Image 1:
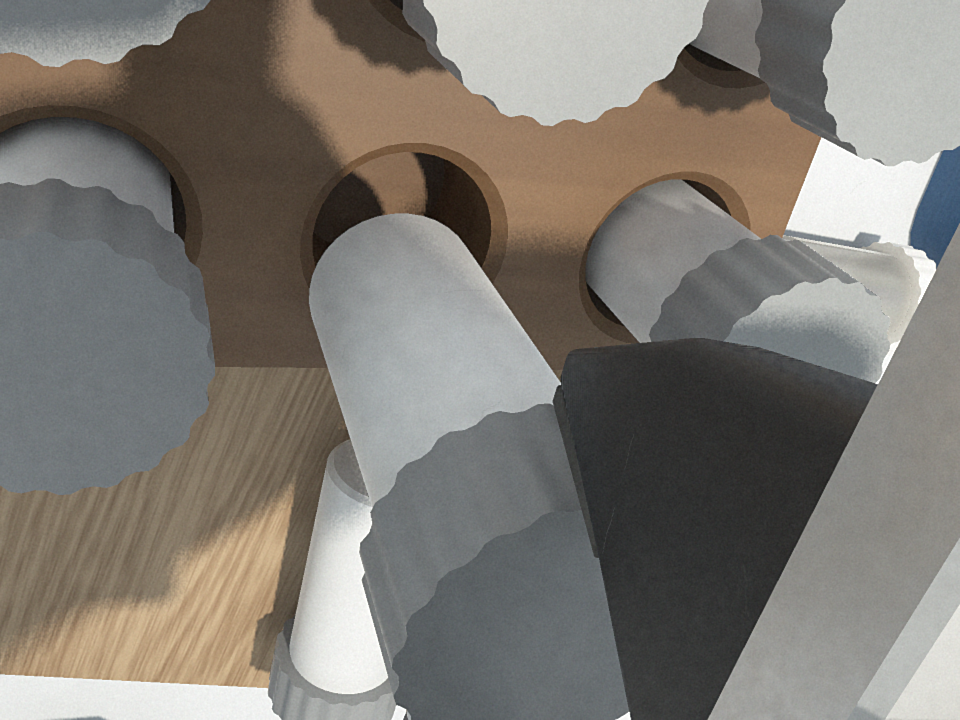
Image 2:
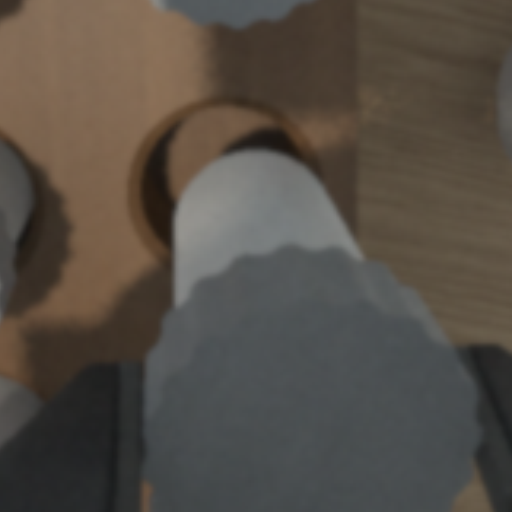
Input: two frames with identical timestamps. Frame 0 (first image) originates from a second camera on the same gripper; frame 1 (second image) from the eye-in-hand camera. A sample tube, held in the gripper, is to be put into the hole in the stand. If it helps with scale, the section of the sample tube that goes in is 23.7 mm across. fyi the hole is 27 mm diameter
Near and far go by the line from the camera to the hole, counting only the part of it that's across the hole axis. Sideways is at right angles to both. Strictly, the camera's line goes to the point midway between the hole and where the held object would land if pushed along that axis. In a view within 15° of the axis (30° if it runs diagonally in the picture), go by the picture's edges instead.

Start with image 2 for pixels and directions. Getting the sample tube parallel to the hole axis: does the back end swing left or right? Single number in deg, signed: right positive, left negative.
0
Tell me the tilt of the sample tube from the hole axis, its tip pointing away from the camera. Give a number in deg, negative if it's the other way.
0
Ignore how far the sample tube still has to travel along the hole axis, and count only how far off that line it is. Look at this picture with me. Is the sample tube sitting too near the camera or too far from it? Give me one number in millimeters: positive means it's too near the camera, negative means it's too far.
-4 mm
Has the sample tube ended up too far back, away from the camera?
Yes
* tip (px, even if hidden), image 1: (392, 289)
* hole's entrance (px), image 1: (407, 246)
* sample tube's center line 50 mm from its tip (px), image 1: (511, 529)
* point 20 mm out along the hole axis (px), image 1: (445, 312)
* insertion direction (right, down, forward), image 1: [-0.30, -0.52, 0.80]
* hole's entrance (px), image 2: (225, 194)
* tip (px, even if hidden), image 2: (253, 225)
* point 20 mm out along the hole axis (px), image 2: (233, 235)
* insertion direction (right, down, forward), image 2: [-0.07, -0.28, 0.96]
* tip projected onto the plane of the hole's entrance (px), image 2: (249, 212)
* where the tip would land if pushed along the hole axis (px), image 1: (382, 268)
